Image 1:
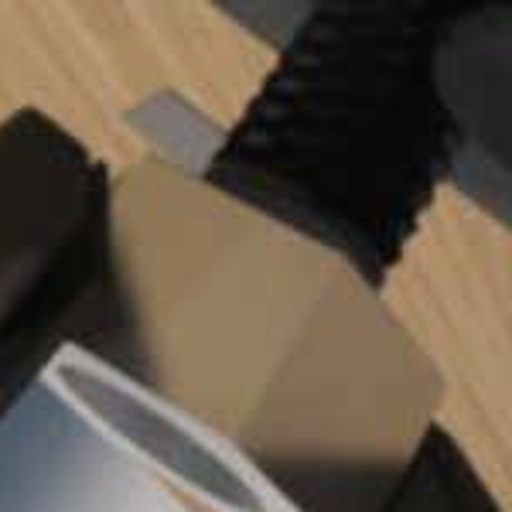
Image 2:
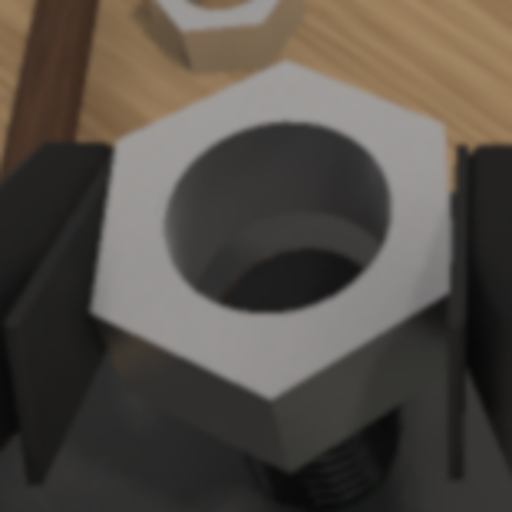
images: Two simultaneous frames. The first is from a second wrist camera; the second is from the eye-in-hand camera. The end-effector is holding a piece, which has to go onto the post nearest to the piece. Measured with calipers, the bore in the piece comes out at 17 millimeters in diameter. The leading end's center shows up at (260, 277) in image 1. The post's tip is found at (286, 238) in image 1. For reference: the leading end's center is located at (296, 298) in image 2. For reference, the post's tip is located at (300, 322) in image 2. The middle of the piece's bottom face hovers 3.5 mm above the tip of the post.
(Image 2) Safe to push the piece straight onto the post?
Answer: Yes. It's lined up and straight, so slide it straight on.
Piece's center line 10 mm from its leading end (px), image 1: (186, 395)
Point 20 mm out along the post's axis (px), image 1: (137, 479)
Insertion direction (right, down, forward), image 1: [0.55, -0.74, 0.39]
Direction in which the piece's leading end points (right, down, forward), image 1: [0.56, -0.73, 0.39]
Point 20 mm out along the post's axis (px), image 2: (273, 195)
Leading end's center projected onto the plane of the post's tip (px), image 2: (300, 318)
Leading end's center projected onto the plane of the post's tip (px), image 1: (284, 238)
